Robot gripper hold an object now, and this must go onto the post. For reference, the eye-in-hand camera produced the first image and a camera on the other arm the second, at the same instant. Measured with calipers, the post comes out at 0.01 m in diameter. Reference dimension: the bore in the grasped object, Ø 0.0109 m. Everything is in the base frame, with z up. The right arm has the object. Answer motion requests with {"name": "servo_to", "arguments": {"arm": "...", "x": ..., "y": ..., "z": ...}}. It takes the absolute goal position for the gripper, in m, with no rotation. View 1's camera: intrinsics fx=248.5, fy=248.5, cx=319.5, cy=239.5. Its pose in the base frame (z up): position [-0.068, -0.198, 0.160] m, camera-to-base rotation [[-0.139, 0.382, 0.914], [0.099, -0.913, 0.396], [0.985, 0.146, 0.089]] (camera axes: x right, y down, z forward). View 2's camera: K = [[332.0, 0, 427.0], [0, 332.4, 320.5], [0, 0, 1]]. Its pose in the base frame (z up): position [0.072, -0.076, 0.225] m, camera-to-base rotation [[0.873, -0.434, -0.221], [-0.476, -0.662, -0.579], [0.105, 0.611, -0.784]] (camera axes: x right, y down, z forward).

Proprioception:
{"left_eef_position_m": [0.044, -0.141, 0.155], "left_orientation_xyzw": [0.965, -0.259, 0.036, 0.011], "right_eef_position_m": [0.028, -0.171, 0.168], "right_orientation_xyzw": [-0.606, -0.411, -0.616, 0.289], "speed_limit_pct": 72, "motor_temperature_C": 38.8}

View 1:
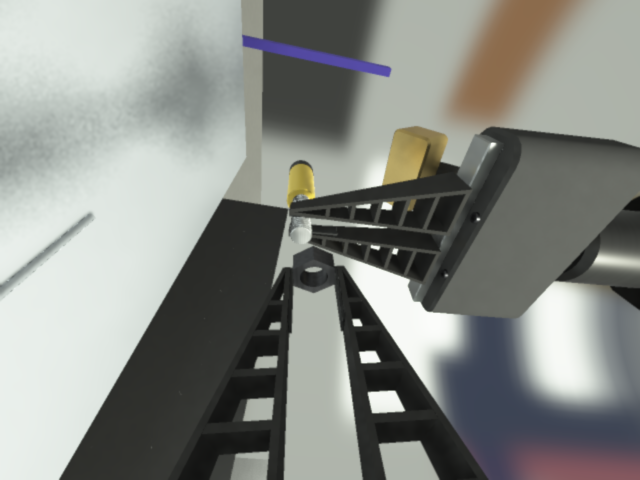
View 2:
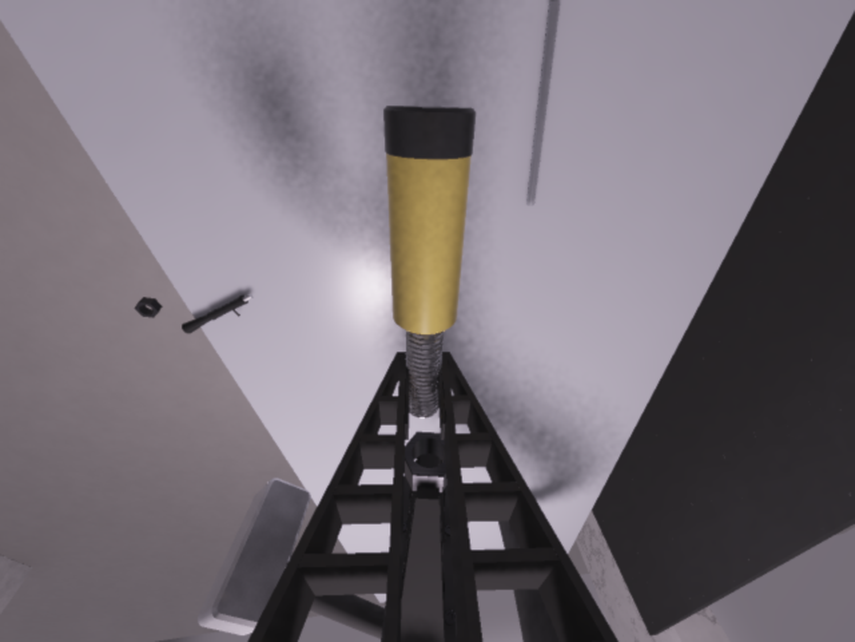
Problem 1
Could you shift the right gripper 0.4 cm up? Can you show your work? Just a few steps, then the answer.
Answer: Now at [0.028, -0.171, 0.168]
Move by [0.000, 0.000, 0.004]
x: 0.028 + 0.000 = 0.028
y: -0.171 + 0.000 = -0.171
z: 0.168 + 0.004 = 0.172
=> {"name": "servo_to", "arguments": {"arm": "right", "x": 0.028, "y": -0.171, "z": 0.172}}
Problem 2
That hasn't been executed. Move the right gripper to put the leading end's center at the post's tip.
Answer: {"name": "servo_to", "arguments": {"arm": "right", "x": 0.034, "y": -0.157, "z": 0.162}}
